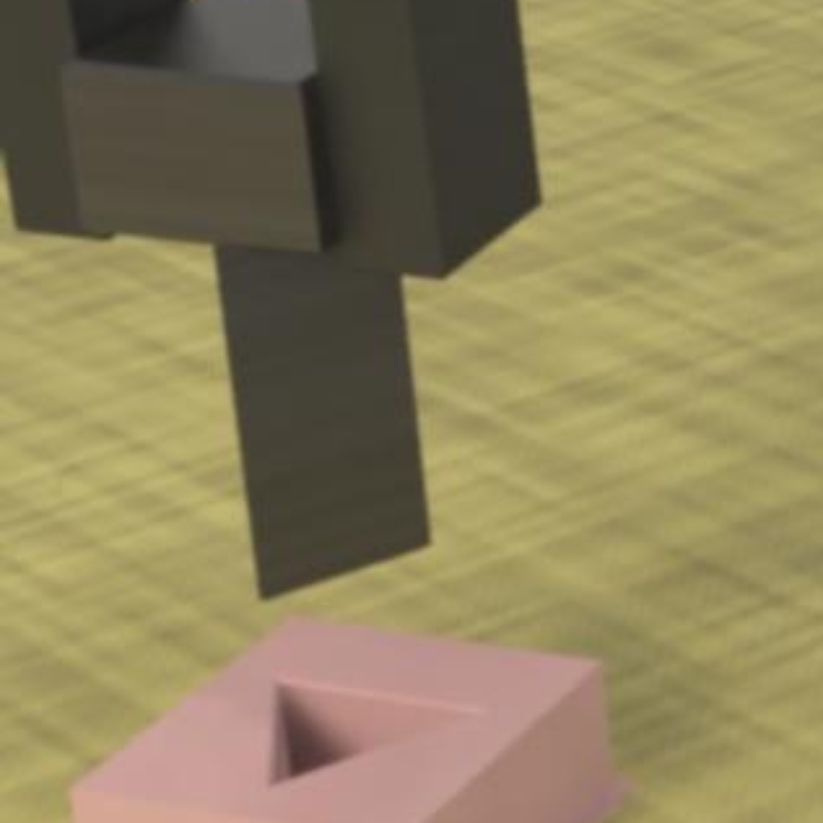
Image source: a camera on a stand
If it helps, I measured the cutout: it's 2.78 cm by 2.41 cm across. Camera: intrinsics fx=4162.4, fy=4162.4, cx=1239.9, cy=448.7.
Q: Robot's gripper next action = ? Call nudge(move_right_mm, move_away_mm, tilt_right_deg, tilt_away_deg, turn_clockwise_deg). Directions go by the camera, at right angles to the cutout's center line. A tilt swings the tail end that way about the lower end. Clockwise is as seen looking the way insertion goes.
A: nudge(0.4, -0.4, 0, 0, 0)
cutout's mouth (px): (343, 723)
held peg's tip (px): (320, 559)
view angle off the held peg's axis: 66 degrees
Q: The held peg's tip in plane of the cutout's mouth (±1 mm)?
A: no
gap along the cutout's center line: 21 mm
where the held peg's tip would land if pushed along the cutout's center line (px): (339, 722)
